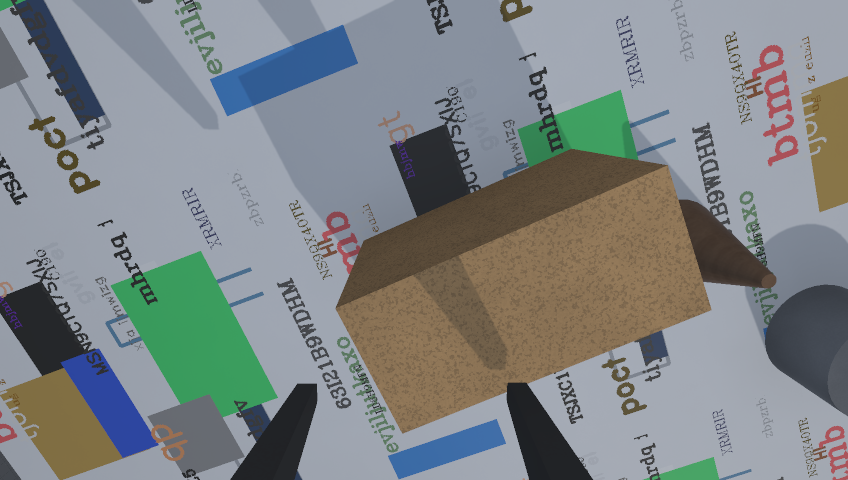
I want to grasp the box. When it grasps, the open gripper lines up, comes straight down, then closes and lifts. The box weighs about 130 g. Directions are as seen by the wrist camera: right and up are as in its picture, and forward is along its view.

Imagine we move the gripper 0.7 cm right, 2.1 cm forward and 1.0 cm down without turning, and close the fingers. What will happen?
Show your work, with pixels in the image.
Open fingertips: (350, 397) and (515, 397)
Their height above the table: 7.7 cm
Way in: clear.
The fingers overlap it by 1.1 cm from their tips.
They meet a corner or a slope.
That's too steep for friction to hold.
Answer: It slips out as the fingers close.
